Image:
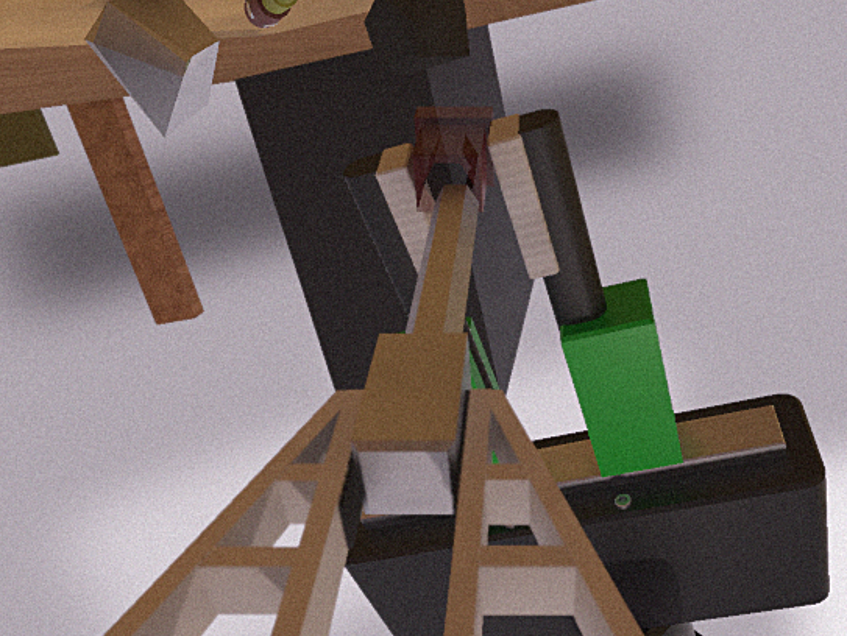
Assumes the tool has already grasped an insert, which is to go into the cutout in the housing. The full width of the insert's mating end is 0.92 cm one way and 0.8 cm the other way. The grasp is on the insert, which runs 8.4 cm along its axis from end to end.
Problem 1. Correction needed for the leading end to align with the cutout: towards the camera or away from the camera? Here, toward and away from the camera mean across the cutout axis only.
Towards
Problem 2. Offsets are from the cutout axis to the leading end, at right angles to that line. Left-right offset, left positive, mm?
-2.4 mm
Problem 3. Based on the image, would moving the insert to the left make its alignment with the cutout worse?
No
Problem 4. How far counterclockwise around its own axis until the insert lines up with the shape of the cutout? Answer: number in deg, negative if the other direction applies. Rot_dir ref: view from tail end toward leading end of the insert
-1
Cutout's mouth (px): [448, 184]
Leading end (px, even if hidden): [457, 202]
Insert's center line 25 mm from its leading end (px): [446, 260]
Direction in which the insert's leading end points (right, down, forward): [0.01, -0.64, 0.77]
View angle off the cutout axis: 24 degrees
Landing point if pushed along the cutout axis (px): [457, 197]
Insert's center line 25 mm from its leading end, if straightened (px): [446, 260]
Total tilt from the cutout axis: 0 degrees
